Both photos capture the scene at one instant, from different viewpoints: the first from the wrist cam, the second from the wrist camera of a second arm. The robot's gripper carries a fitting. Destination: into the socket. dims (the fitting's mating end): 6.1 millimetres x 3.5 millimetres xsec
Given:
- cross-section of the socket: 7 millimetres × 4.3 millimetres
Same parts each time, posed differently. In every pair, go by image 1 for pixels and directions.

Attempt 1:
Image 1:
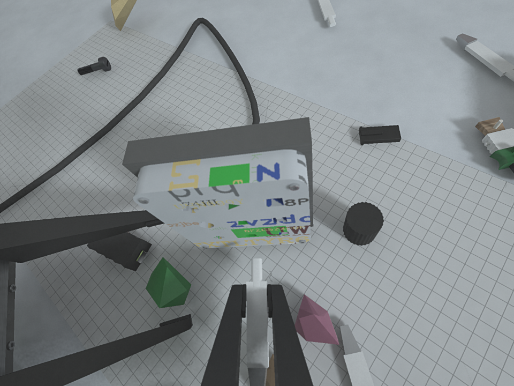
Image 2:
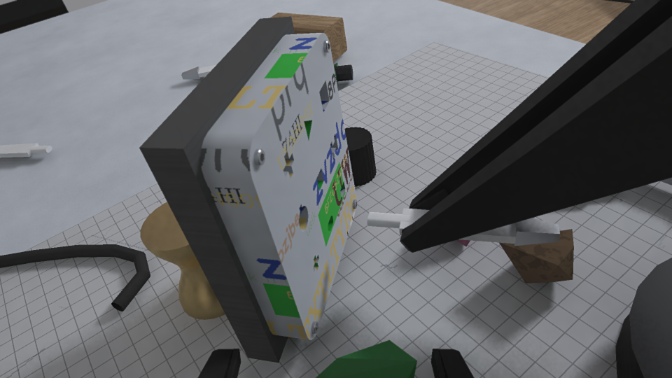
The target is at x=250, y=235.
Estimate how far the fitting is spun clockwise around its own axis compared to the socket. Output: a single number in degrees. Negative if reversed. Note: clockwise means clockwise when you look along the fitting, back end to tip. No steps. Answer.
2

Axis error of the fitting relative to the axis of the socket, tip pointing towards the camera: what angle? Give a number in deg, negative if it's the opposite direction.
1

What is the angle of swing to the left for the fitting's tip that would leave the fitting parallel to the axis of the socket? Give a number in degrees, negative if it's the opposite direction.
0

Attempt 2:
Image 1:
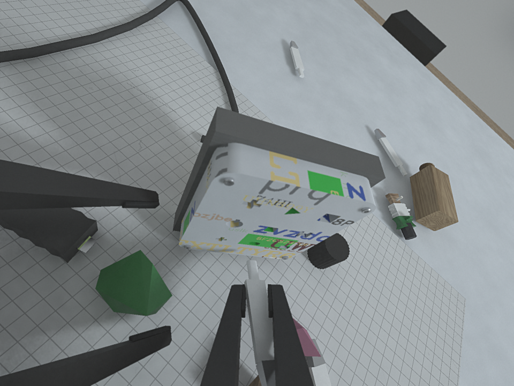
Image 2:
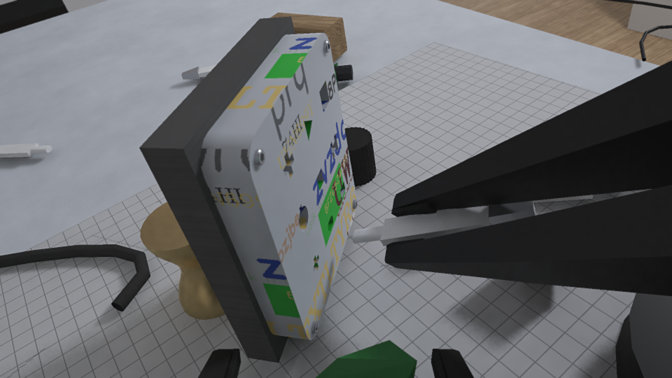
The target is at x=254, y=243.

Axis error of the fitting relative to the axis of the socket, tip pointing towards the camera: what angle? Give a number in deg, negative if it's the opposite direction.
-15

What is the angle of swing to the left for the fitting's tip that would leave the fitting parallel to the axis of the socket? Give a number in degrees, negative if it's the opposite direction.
-7

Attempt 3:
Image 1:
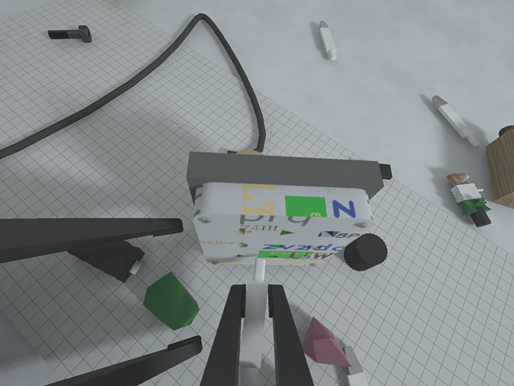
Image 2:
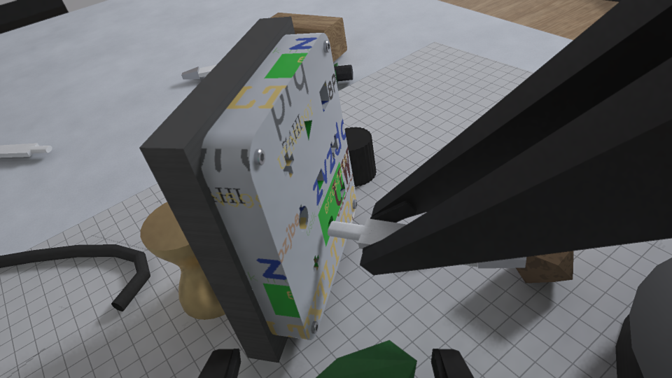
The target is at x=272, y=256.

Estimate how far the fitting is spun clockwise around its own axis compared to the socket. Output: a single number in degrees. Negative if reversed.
-4

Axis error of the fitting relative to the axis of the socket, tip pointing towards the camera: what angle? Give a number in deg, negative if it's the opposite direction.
-1

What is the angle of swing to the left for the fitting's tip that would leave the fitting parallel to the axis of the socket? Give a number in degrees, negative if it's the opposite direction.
6

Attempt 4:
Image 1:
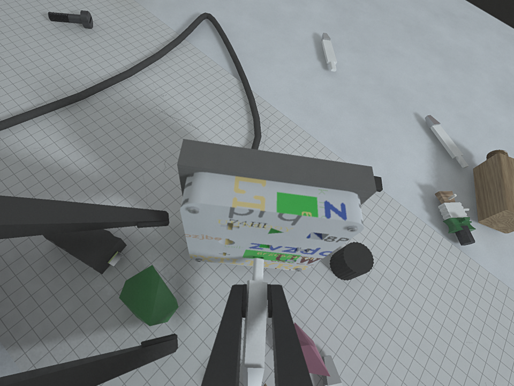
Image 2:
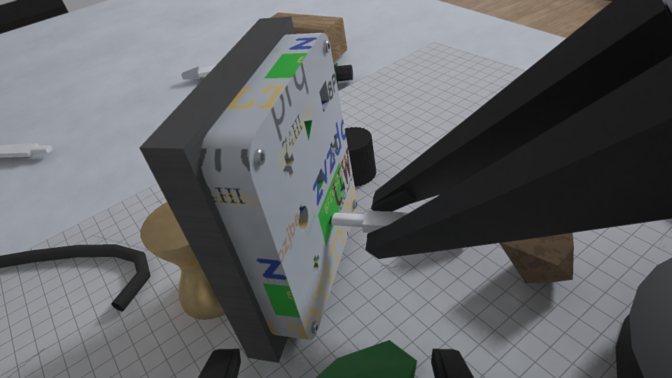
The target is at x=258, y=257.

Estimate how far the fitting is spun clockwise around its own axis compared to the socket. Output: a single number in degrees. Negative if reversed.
16

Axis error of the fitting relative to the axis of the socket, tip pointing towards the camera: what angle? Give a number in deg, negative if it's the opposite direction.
0

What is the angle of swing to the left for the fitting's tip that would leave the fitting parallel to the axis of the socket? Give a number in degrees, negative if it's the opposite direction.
0
